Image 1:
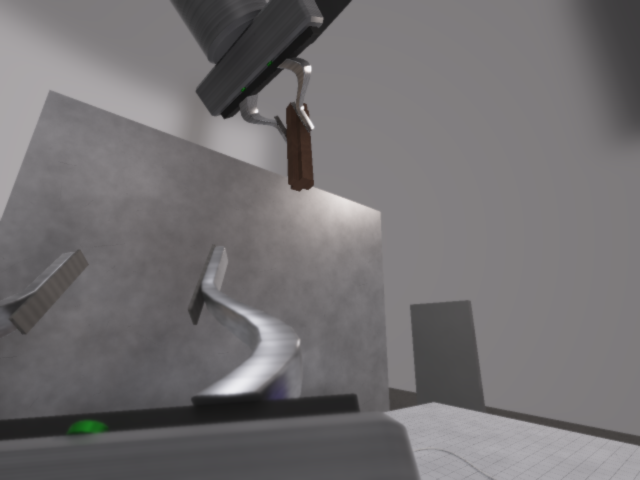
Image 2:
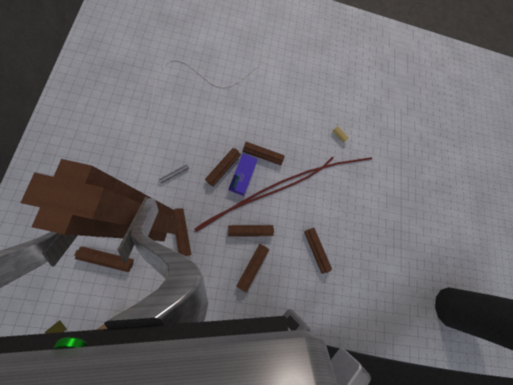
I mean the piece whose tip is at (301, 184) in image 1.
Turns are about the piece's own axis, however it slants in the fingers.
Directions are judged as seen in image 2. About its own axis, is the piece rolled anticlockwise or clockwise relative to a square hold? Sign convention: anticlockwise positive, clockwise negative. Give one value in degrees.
-15
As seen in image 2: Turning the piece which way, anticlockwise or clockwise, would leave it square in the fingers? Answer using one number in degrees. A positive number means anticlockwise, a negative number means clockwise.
15
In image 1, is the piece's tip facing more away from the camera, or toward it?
Toward
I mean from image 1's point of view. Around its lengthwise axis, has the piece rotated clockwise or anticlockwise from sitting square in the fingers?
Anticlockwise
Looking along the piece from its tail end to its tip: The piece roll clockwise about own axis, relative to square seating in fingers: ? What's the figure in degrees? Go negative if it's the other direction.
15
